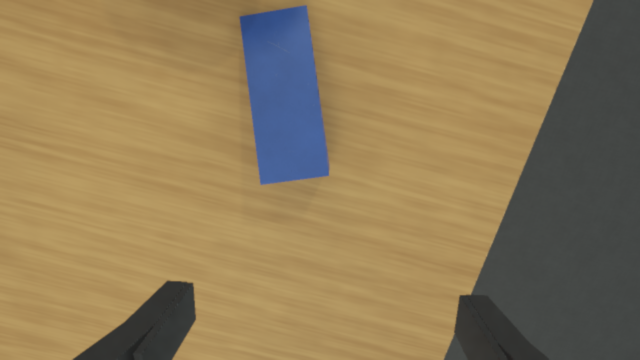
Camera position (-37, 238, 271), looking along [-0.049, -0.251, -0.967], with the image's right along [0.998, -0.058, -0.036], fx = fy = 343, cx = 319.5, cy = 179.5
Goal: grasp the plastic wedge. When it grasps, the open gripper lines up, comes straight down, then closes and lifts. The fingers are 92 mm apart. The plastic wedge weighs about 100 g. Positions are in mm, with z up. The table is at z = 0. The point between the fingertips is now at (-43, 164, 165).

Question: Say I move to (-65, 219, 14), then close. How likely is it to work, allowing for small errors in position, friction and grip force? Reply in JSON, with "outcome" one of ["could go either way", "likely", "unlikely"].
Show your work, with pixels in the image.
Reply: Open fingertips: (234, 116) and (358, 120)
Their height above the table: 14 mm
Way in: clear.
The fingers overlap it by 14 mm from their tips.
Width at the pads: 51 mm
Once gripped, the pads press on it about 10° from head-on.
Weight: about 100 g
Center of mass: (288, 117), 1 mm horizontally from the middle of where it's gripped
The pads can hold that.
Answer: {"outcome": "likely"}

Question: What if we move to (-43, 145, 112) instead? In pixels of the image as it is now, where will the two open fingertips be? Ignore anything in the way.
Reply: (240, 272) and (419, 280)

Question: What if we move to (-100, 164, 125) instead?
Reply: (112, 254) and (305, 262)

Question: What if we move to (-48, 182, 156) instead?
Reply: (183, 243) and (436, 254)
